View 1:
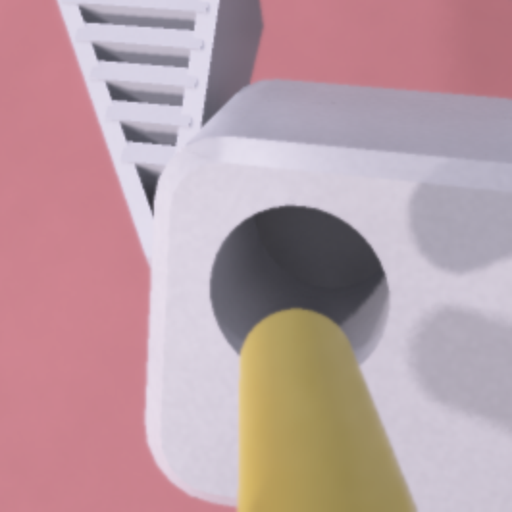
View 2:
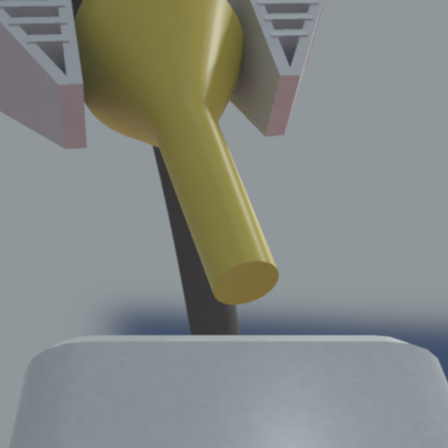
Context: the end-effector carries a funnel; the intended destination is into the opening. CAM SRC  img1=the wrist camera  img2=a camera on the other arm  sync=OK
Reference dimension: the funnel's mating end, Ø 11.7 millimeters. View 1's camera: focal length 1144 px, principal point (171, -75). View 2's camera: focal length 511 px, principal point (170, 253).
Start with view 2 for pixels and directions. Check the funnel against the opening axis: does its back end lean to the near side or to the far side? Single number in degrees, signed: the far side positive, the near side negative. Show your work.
Tip at (246, 283)
50 mm back along its center line: (171, 92)
If it were straight, that would be at (221, 94)
The difference has a component of 14.6 px to the near side
At about 4.49 px/mm, that's 14.6 / 4.49 = 3.3 mm
Its back end leans asin(3.3 / 50) = 4° that way, so its tip points to the far side
So: -4
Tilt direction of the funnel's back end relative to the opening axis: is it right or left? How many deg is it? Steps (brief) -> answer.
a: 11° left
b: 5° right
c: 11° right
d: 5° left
Tip at (246, 283)
50 mm back along its center line: (171, 92)
If it were straight, that would be at (221, 94)
The difference has a component of 48.2 px left
At about 4.96 px/mm, that's 48.2 / 4.96 = 9.7 mm
Its back end leans asin(9.7 / 50) = 11° that way, so its tip points right
So: a
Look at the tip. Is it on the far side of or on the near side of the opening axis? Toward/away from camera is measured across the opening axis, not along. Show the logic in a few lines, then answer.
View 2: tip at (246, 283), opening at (277, 393)
View 1: tip at (297, 366), opening at (298, 294)
Let g be the gap along the axis, d the offset away from view 2's camera, and s the offset to the right in view 2
s ≈ -1.9 mm
In view 2 it looks 14.8 mm out along the axis: 0.89 g - 0.46 d - 0.01 s = 14.8
In view 1 it looks 5.2 mm out along the axis: 0.36 g + 0.93 d + 0.08 s = 5.2
Solving: g = 16.3 mm, d = -0.6 mm
So: Near side
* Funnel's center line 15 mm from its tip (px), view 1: (314, 457)
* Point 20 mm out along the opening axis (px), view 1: (265, 385)
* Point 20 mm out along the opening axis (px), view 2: (257, 264)
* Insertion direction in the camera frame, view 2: [0.00, 0.73, -0.68]
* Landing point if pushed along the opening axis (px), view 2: (260, 392)
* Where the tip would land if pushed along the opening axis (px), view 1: (319, 295)
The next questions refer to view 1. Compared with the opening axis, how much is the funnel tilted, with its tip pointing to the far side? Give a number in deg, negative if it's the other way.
4
